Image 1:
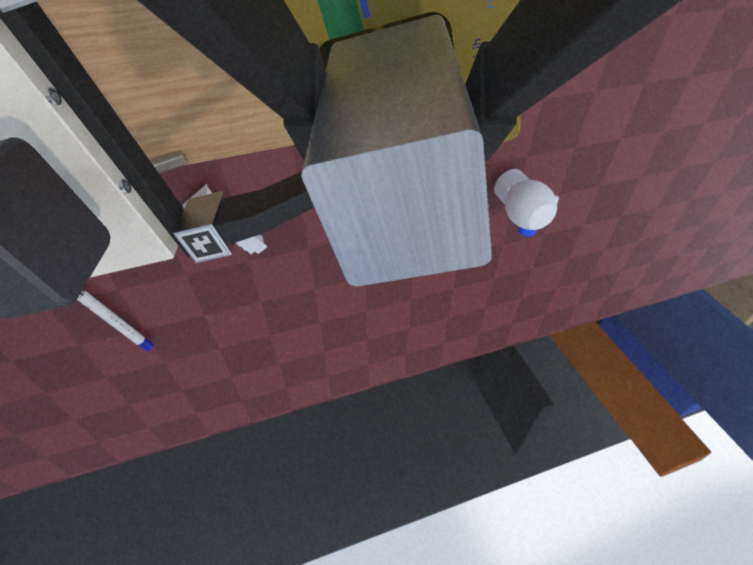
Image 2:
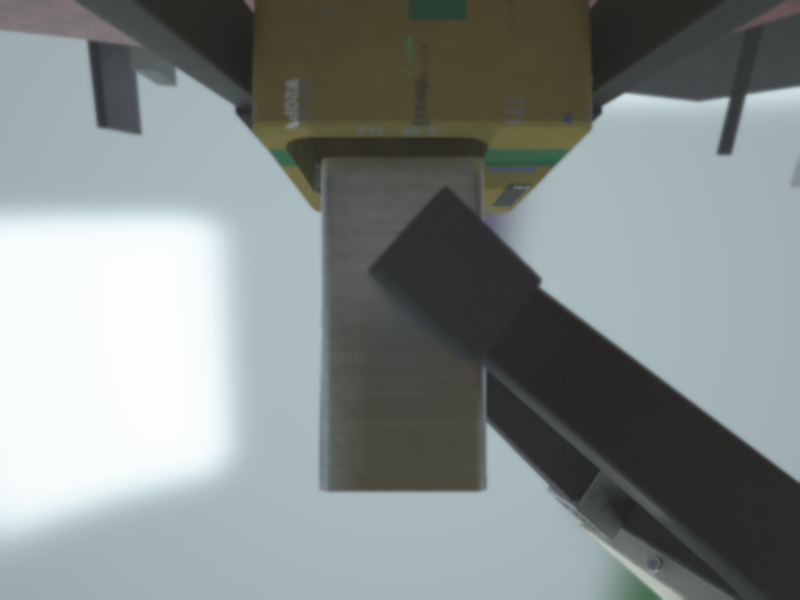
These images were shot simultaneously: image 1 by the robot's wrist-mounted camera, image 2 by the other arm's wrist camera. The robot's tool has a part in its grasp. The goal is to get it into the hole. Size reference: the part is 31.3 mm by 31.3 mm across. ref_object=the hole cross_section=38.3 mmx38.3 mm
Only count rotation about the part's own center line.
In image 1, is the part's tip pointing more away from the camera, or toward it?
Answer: away

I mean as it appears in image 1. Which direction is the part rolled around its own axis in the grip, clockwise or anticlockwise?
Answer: anticlockwise

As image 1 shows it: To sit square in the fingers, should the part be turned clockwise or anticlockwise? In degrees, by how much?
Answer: clockwise, 13 deg

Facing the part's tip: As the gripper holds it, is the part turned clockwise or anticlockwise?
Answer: clockwise

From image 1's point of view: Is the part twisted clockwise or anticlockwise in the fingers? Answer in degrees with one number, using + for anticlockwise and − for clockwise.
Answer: 13
